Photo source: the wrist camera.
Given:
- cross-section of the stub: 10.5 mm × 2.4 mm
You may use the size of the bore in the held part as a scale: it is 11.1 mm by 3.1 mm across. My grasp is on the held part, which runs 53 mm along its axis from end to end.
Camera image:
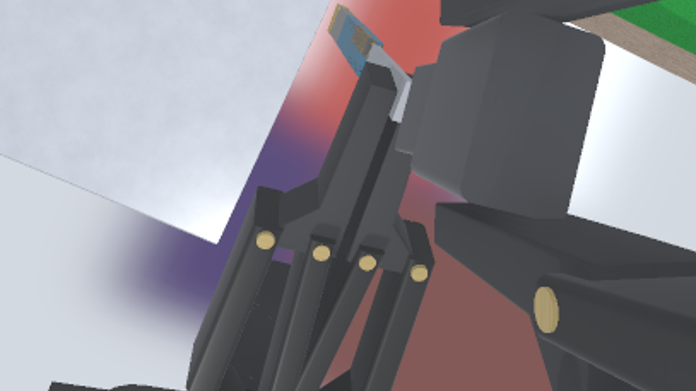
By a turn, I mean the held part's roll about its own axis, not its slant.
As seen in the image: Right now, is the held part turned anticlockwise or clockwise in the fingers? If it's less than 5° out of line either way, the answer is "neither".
clockwise

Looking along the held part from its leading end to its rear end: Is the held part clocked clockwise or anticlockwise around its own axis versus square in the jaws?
anticlockwise

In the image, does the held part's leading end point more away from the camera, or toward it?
away

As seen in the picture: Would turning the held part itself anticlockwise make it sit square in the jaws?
yes
